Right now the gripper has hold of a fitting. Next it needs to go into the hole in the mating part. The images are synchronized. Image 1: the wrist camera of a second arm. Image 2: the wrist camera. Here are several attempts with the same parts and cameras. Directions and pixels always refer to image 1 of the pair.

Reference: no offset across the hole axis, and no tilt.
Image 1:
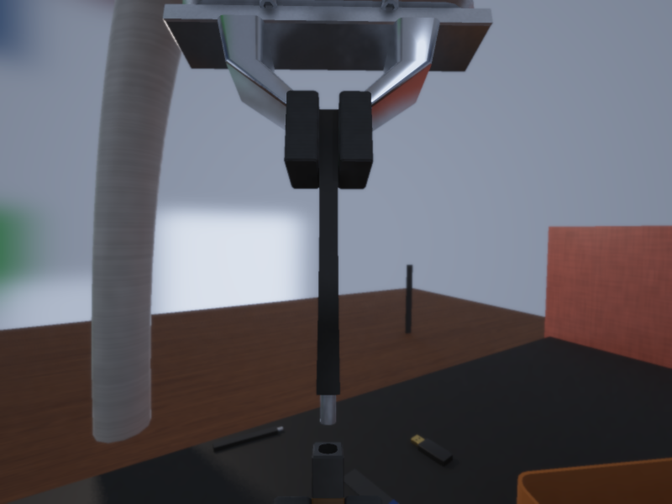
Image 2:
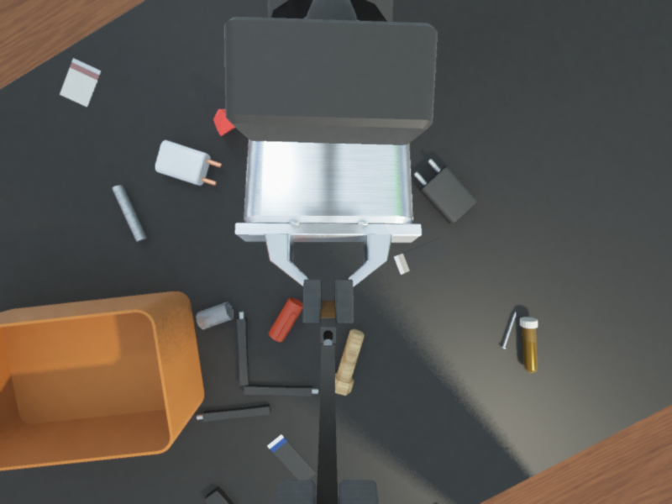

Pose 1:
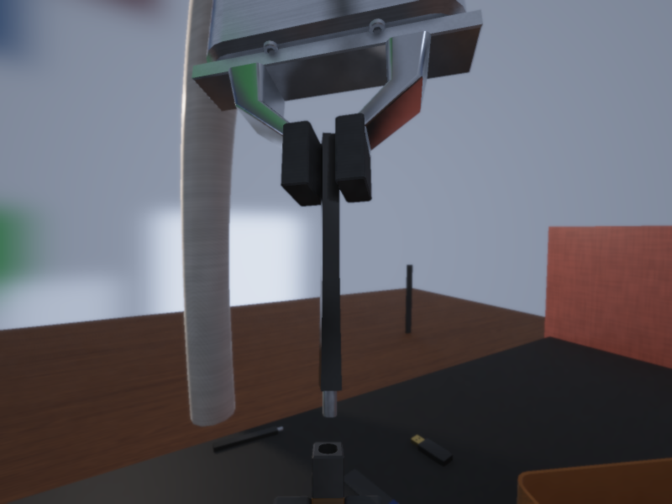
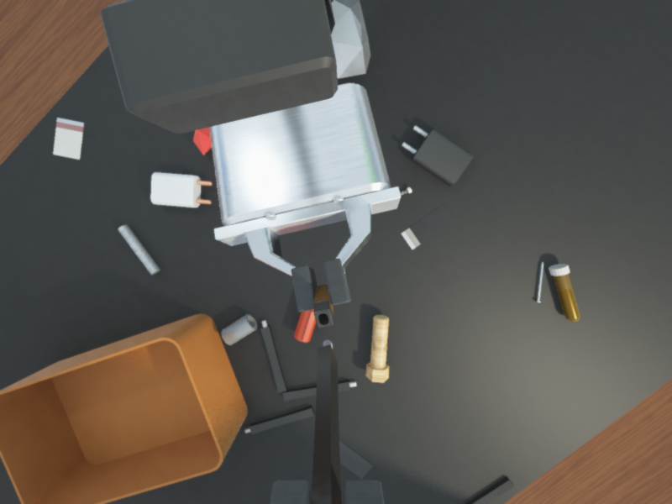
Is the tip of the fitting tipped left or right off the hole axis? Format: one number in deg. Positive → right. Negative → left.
0
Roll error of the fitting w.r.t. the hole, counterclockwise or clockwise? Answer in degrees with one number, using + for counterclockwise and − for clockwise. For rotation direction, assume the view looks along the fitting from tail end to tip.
+5
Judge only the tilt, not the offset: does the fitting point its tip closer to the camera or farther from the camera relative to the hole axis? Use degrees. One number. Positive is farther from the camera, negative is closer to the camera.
0
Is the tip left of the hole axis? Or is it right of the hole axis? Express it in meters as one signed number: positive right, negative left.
+0.0004

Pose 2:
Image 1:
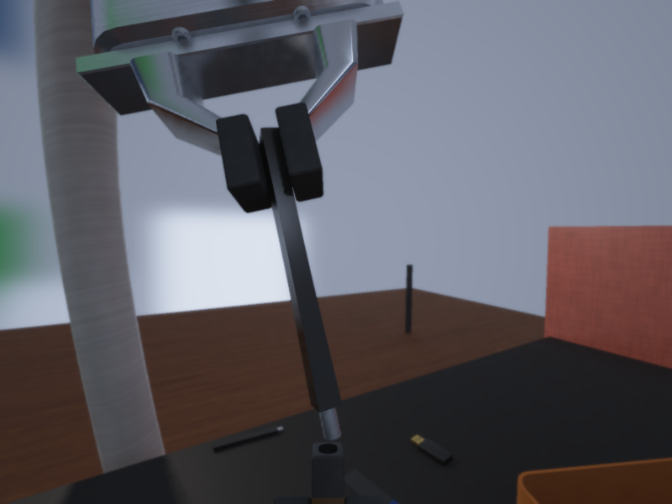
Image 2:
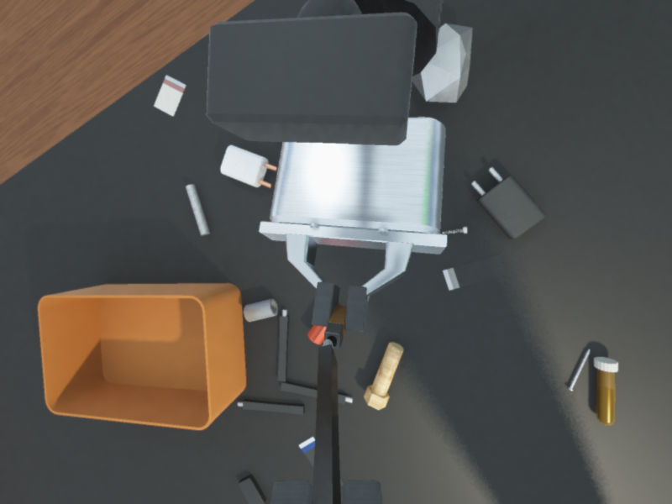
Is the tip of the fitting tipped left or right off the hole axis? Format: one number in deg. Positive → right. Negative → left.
+13
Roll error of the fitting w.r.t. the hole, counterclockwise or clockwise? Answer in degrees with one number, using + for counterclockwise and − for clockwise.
+16
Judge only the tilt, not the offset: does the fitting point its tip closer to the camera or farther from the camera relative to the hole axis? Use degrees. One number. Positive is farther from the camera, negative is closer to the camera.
-1
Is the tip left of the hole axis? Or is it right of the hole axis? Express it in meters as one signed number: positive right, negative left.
+0.0011

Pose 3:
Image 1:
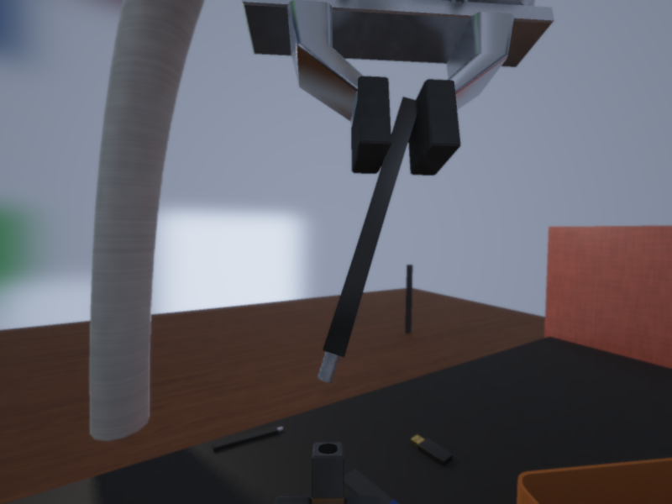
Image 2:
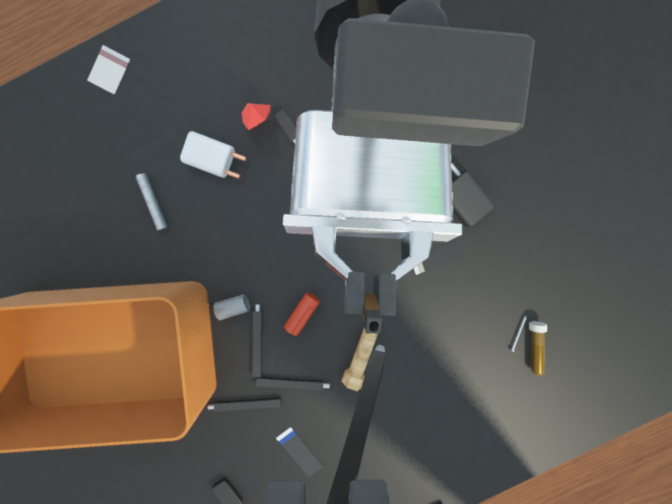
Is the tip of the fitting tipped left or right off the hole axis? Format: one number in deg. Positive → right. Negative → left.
-18
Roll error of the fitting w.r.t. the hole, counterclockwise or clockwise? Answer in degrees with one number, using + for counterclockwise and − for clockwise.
-1
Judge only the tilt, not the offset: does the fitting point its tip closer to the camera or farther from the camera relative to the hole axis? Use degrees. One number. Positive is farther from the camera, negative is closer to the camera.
0
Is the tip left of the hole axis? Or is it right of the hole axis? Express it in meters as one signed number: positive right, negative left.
-0.0008

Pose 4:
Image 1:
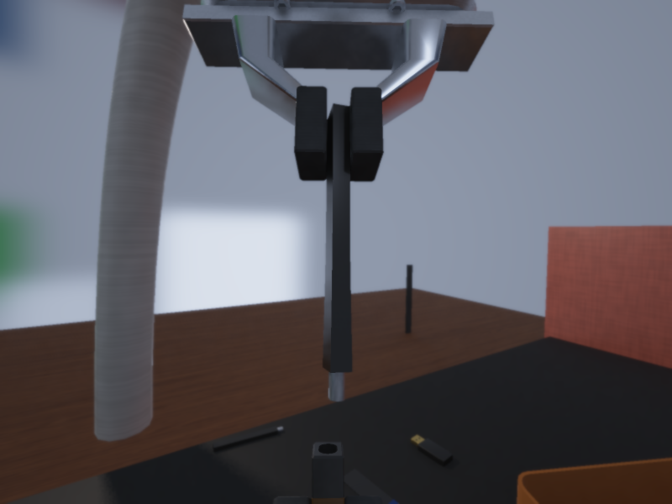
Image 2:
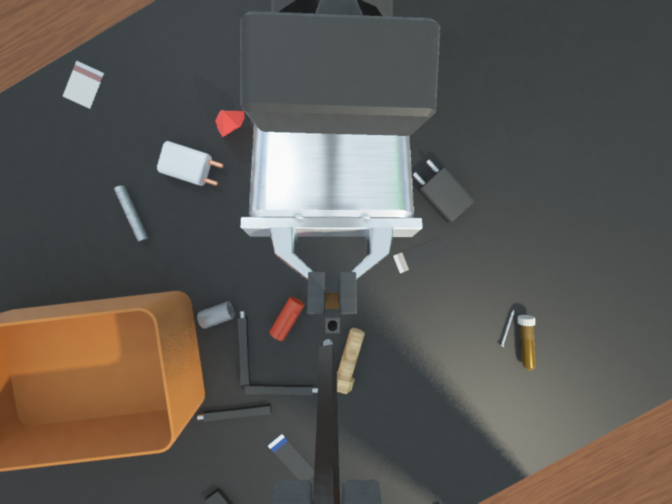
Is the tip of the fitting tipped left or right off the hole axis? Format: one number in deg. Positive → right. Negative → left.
-1
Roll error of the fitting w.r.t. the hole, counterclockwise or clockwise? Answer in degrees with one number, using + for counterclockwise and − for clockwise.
+13
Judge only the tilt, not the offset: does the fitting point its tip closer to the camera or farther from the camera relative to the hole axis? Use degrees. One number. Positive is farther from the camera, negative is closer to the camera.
-1
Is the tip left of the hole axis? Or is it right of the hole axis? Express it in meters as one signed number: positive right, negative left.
+0.0021

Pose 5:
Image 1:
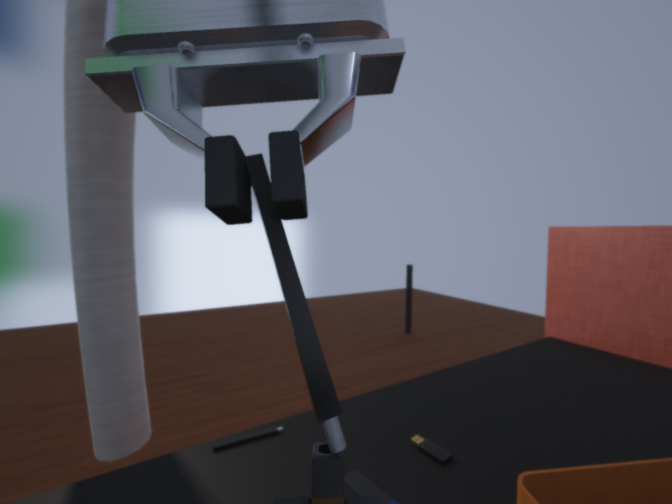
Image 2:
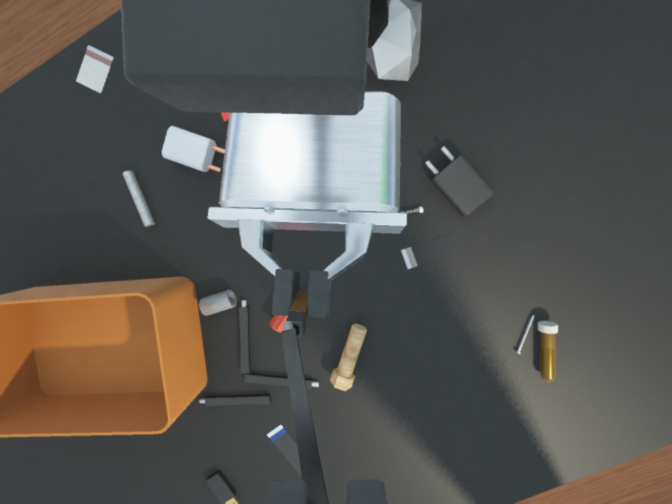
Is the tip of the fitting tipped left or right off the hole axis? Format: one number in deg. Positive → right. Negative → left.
+19
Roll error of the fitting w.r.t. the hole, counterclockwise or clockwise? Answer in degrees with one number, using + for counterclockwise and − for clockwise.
+8
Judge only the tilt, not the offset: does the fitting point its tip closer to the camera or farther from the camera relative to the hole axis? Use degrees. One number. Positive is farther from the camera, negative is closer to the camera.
-9
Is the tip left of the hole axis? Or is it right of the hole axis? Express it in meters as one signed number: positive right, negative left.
+0.0024
